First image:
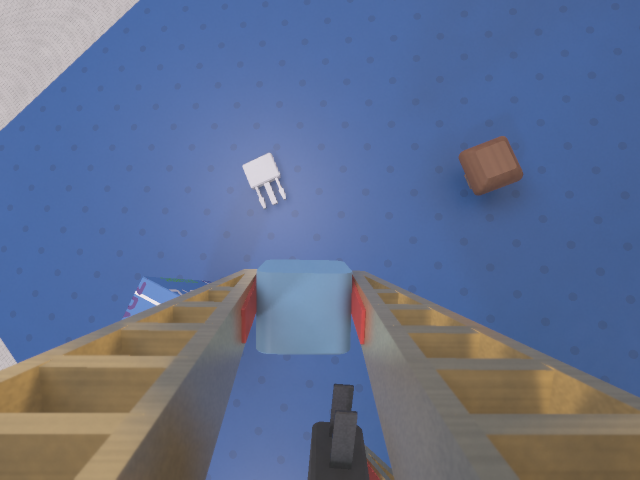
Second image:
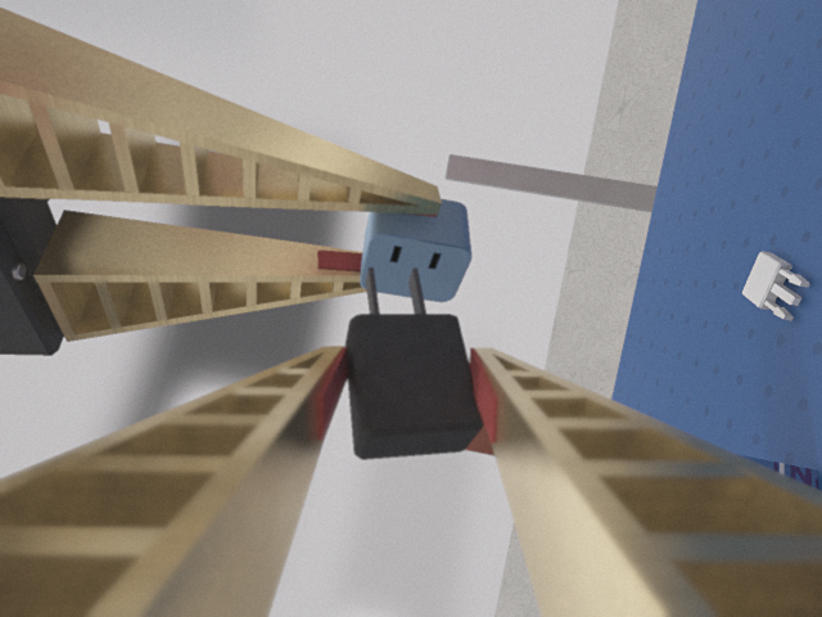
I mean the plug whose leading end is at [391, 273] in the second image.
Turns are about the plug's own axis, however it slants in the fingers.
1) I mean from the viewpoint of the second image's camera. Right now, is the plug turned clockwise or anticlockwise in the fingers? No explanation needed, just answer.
Clockwise
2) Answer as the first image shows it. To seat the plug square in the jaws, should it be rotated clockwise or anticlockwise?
Clockwise
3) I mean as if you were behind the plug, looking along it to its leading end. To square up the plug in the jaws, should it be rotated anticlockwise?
Yes
